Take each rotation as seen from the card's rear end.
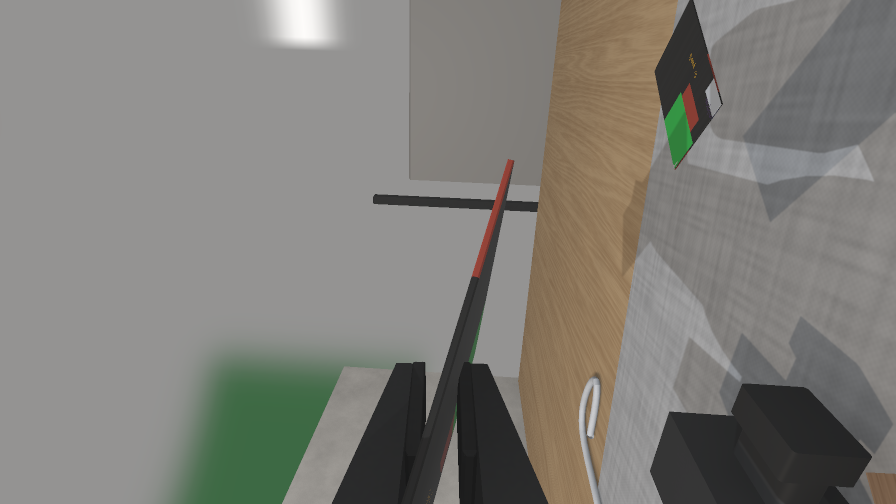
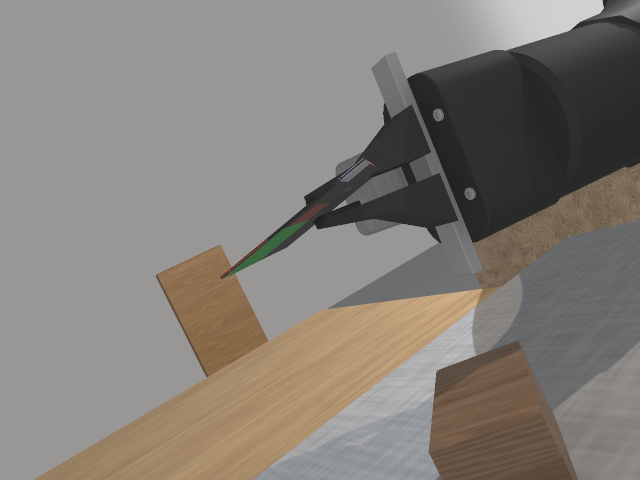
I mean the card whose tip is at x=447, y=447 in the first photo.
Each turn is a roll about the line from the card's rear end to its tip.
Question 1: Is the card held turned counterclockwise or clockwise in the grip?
clockwise
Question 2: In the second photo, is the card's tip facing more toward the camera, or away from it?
toward
